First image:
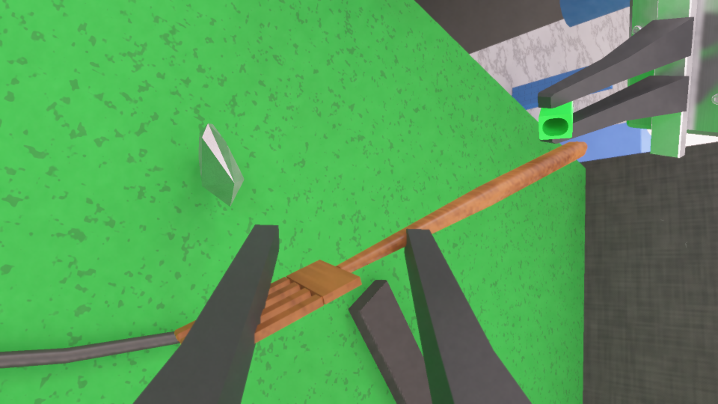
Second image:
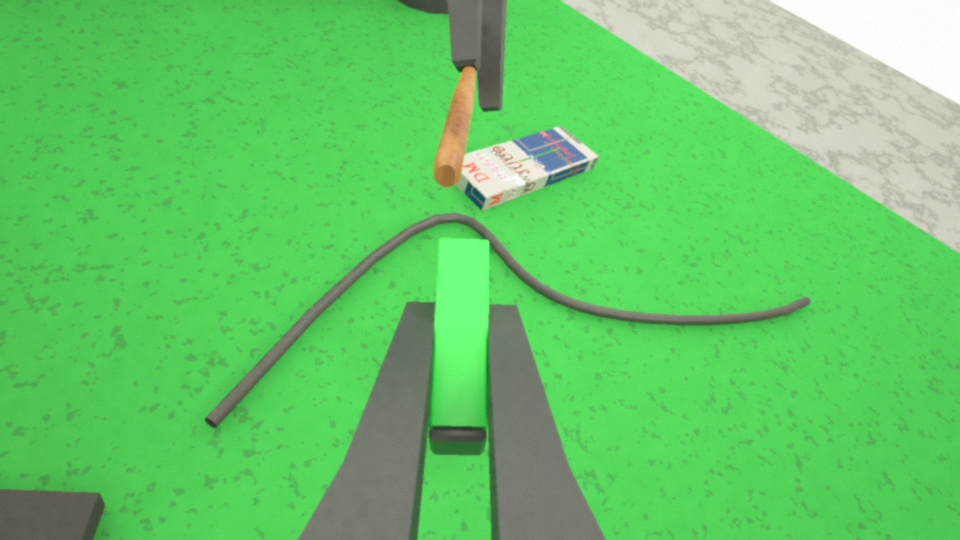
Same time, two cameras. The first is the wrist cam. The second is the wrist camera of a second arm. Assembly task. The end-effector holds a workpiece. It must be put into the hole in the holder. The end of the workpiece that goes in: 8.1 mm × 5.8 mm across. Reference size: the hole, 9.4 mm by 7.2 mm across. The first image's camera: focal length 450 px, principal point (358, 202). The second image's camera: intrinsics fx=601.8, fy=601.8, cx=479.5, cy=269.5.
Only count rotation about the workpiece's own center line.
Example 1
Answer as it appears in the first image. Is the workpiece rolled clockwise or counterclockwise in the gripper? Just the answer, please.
counterclockwise

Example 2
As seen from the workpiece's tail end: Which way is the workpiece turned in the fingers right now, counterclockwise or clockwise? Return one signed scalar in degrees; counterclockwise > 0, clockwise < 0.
26.5

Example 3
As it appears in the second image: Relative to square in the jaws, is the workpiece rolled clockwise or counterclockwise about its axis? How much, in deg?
clockwise, 26.5°
